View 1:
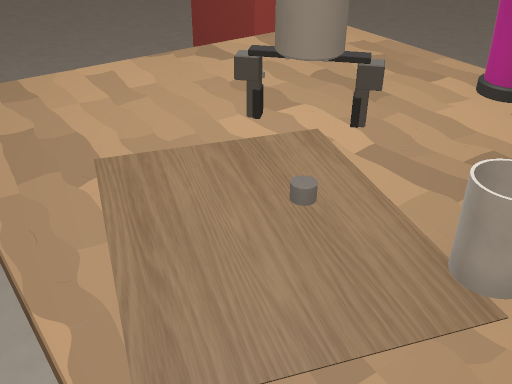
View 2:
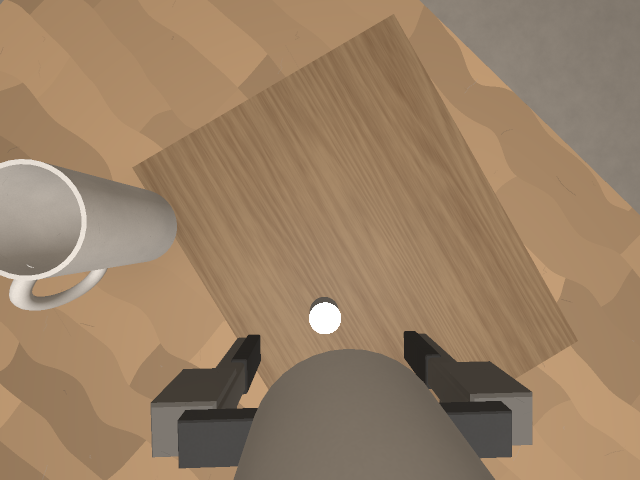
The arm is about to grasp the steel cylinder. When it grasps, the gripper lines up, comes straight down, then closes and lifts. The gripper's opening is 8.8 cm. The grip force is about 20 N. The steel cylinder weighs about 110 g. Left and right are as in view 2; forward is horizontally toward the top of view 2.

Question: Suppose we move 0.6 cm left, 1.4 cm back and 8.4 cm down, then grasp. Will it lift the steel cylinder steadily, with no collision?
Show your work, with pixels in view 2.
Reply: Open fingertips: (274, 321) and (365, 319)
Their height above the table: 1.3 cm
Way in: clear.
The fingers overlap it by 0.8 cm from their tips.
Width at the pads: 2.8 cm
Once gripped, the pads press on it head-on.
Weight: about 110 g
Center of mass: (324, 314), 0.5 cm horizontally from the middle of where it's gripped
The pads can hold that.
Answer: Yes.
